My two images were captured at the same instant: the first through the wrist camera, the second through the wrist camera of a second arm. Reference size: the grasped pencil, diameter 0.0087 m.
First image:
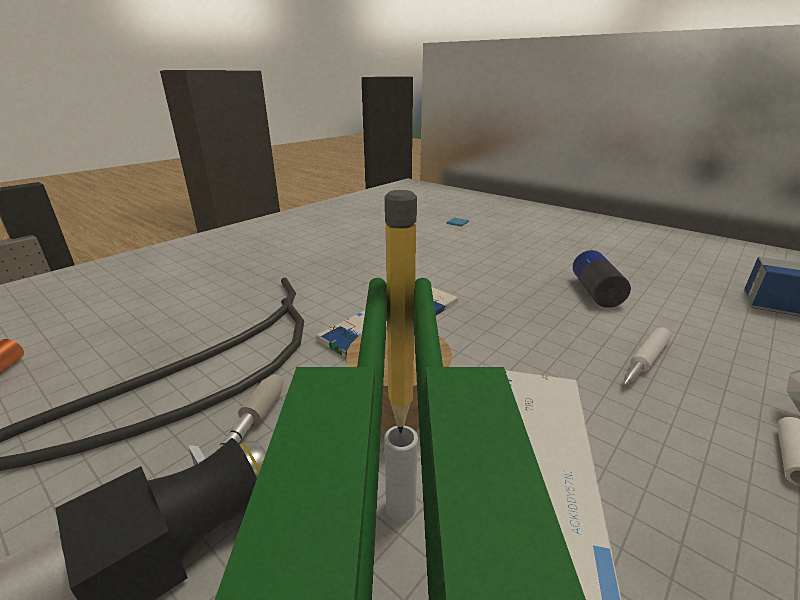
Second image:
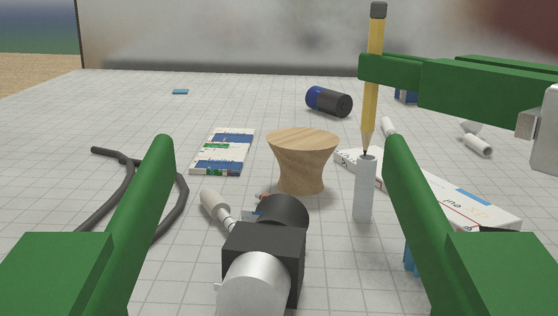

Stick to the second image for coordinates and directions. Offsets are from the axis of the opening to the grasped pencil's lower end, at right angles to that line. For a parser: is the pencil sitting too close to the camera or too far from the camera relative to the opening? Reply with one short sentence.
It is too far from the camera.
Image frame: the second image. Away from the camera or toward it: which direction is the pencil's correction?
Toward the camera.
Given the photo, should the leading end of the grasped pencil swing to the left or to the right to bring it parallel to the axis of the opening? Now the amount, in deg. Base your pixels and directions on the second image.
0°
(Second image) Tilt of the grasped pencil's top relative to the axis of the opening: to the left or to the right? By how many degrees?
0°
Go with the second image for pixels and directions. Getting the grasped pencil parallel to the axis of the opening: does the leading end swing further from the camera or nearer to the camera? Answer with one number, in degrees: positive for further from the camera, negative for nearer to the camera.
0
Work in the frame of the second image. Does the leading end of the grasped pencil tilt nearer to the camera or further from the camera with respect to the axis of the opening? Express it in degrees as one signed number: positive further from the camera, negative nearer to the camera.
0
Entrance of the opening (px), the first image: (401, 436)
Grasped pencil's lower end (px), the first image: (400, 432)
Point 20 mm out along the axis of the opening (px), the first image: (401, 393)
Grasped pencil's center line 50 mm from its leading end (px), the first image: (400, 312)
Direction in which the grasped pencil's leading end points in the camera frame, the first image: [0.00, 0.88, 0.47]
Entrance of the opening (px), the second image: (367, 157)
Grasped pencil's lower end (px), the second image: (364, 156)
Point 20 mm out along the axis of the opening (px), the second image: (370, 124)
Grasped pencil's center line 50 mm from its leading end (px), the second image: (372, 71)
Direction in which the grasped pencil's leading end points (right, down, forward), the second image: [-0.03, 0.94, 0.35]
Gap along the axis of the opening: 0.2 mm
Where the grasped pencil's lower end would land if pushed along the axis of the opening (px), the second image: (364, 156)
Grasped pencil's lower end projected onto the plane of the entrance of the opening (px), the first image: (400, 432)
